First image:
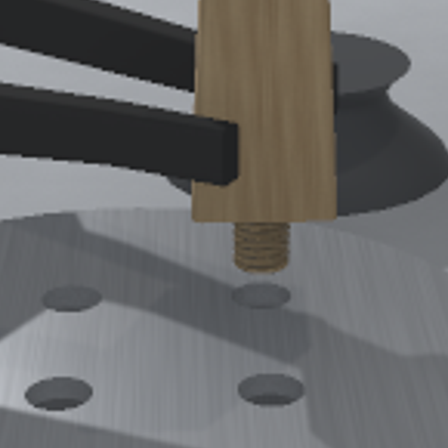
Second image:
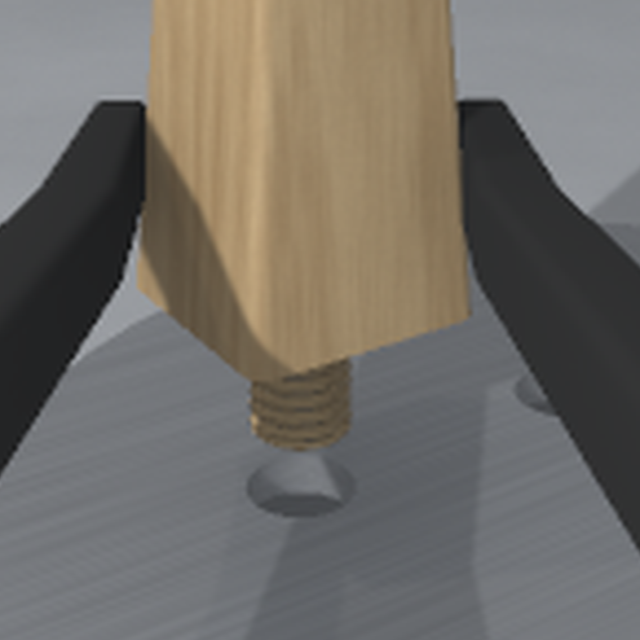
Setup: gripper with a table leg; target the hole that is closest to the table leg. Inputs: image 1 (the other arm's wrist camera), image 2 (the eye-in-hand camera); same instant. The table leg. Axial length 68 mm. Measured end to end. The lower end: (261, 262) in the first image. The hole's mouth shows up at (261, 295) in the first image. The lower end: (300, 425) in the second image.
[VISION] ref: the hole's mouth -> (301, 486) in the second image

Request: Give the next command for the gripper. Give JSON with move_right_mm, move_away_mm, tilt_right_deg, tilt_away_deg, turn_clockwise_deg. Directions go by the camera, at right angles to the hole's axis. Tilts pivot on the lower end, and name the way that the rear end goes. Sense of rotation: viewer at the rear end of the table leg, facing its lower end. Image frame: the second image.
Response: {"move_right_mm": 0.0, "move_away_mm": 0.0, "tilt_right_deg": 0, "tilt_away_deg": 0, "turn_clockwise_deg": 0}
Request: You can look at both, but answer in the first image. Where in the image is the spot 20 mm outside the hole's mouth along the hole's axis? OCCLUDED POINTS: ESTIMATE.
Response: (261, 189)
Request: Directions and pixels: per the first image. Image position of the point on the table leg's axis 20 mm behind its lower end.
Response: (261, 154)
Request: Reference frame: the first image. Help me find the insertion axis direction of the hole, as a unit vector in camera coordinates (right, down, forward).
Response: [0.00, 0.88, 0.48]
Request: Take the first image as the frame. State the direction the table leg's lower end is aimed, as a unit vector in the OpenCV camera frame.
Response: [0.00, 0.88, 0.48]
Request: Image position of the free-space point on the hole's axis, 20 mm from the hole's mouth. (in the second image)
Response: (300, 291)
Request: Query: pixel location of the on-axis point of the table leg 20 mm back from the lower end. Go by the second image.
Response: (300, 228)
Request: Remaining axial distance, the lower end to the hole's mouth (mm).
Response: 6.4 mm
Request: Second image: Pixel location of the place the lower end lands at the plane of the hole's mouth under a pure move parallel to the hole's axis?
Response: (301, 486)
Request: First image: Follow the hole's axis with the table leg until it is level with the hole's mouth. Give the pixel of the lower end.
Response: (261, 295)
